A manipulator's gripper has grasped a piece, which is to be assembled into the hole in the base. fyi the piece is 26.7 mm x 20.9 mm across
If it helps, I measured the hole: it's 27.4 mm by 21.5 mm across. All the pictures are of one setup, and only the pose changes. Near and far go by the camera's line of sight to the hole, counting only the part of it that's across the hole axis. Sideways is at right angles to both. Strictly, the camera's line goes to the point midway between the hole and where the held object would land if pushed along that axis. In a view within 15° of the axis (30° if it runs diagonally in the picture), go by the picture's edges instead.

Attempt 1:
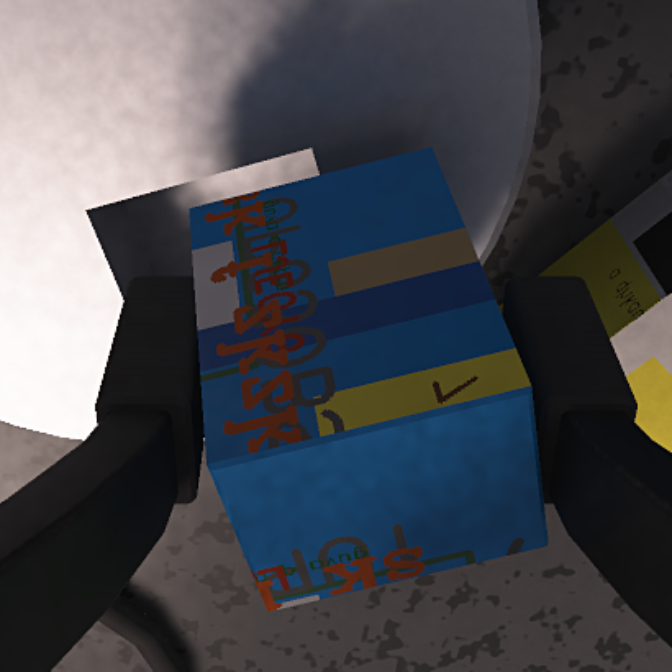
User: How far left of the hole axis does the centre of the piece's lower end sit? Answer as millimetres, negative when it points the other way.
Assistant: -12
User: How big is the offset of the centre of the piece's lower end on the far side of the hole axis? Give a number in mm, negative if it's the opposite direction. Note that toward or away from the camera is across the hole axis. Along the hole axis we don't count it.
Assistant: -4
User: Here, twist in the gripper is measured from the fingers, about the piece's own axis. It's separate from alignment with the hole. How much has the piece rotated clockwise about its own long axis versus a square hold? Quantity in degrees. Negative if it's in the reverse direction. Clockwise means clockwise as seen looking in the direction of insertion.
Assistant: -12
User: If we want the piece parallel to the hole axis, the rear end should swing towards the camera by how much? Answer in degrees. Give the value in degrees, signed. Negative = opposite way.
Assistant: 9

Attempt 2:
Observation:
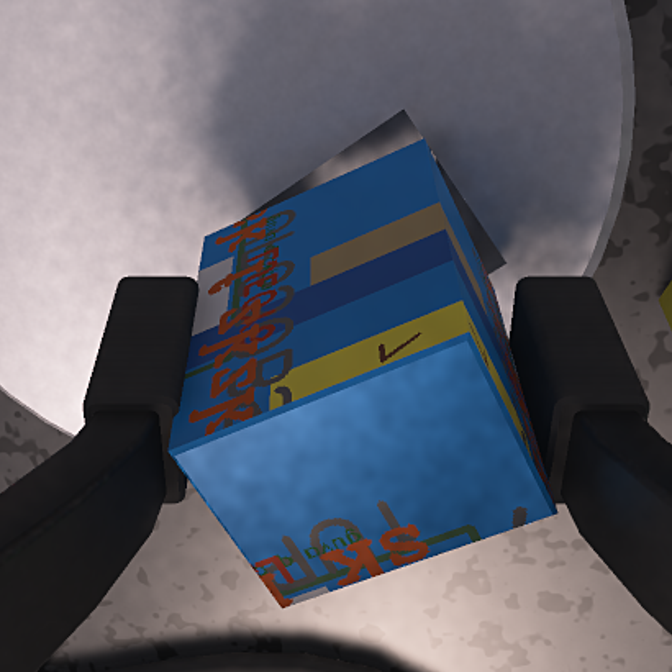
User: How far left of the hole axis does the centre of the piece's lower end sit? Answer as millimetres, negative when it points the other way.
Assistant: 0
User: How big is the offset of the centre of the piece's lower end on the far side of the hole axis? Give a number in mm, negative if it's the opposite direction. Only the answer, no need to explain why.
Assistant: 0
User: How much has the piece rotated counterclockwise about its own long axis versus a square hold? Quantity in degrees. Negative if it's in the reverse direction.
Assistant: 26
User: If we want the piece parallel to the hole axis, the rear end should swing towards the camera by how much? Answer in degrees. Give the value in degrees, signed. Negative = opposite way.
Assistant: 8

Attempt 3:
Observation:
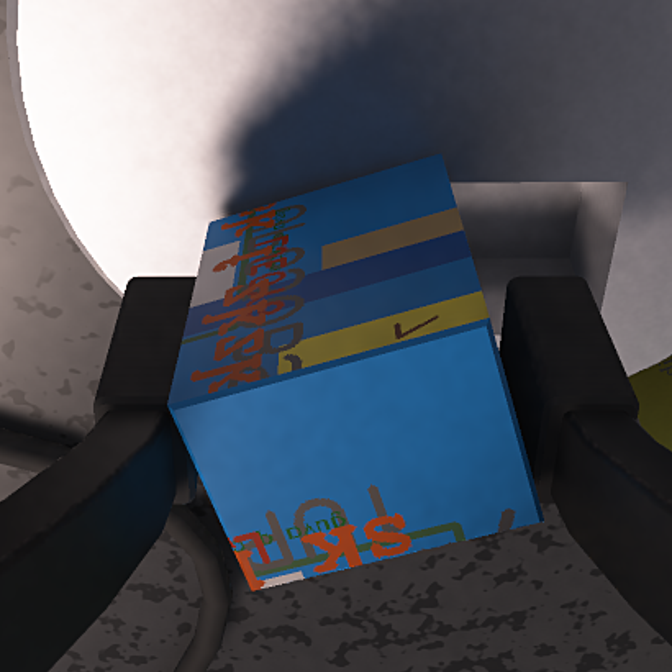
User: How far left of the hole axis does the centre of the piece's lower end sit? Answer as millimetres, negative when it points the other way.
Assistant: 16
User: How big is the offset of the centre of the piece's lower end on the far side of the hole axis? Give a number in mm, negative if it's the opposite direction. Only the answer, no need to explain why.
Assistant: -4
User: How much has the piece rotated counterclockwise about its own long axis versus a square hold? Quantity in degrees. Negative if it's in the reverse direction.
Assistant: 18
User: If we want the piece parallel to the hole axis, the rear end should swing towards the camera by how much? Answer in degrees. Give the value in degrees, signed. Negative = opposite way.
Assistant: -9

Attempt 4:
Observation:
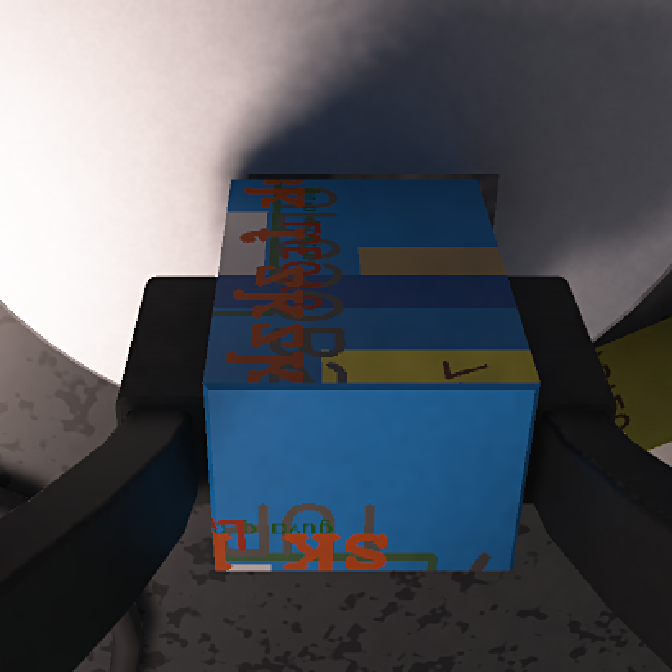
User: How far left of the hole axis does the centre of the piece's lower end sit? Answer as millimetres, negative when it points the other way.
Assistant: 2
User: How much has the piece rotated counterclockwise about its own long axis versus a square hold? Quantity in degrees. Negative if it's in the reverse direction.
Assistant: 0
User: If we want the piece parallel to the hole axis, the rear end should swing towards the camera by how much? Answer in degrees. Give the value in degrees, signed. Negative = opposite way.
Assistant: 0

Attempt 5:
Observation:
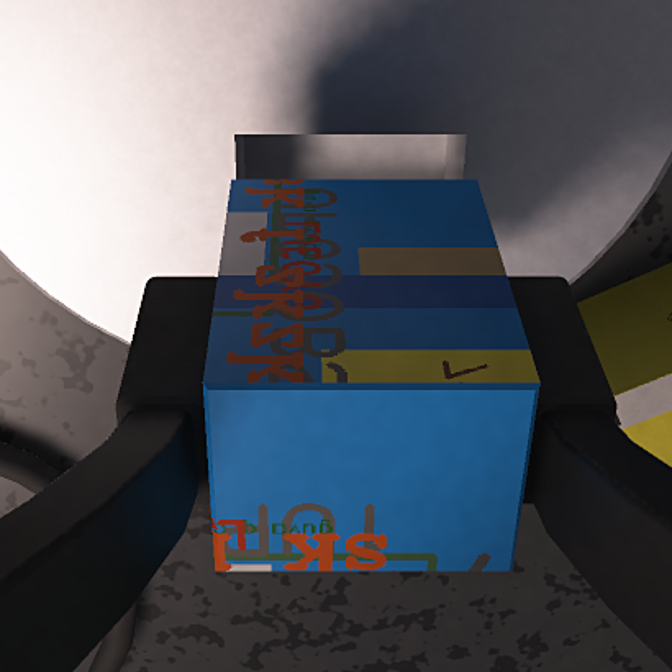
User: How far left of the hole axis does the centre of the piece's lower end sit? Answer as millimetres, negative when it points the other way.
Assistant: 0
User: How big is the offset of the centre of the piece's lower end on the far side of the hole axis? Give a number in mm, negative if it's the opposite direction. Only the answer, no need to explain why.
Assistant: 0
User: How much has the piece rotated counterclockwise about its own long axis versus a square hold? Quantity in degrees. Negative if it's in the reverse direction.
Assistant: 0
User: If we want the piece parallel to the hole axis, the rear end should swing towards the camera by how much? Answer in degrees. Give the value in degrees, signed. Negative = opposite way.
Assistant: 0

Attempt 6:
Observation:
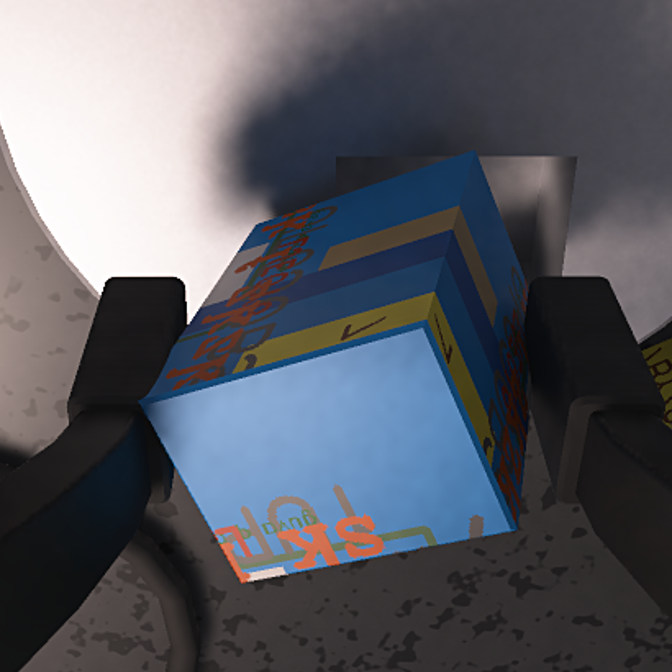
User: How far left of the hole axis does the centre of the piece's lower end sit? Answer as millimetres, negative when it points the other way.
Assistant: 7
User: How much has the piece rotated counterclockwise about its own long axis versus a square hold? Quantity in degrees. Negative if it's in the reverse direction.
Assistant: 25
